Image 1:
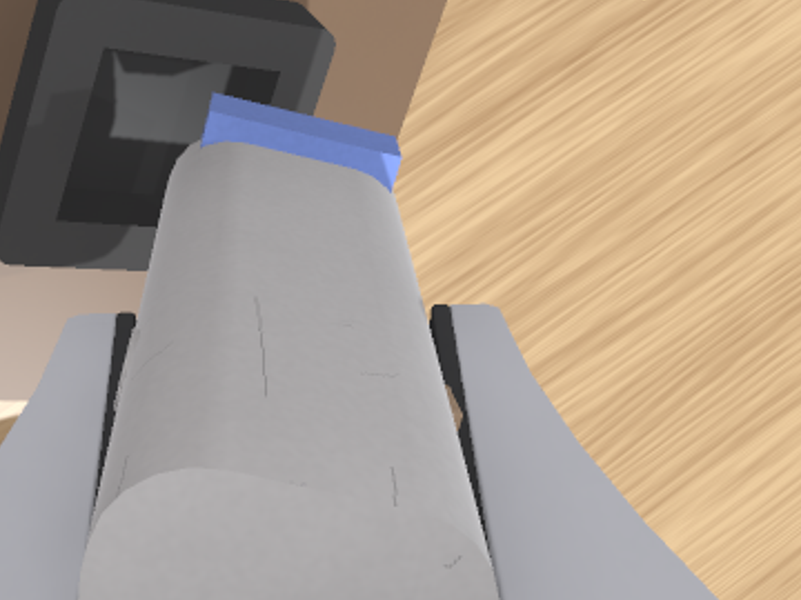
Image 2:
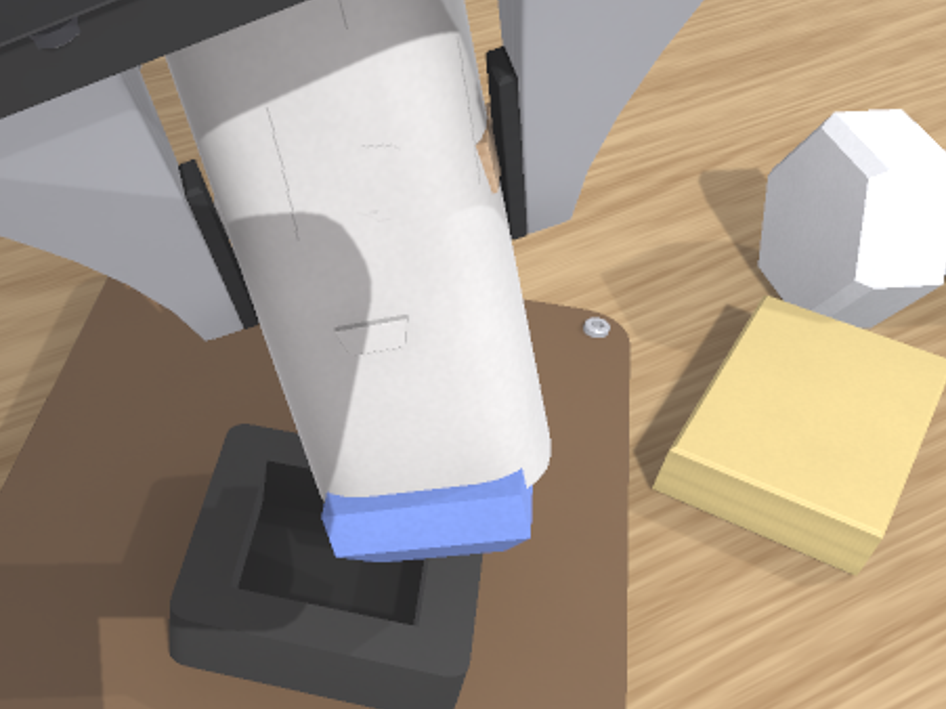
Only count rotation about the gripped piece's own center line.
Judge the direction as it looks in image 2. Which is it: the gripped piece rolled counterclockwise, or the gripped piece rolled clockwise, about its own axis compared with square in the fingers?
Clockwise

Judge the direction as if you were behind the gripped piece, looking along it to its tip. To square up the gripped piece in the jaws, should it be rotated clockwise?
No
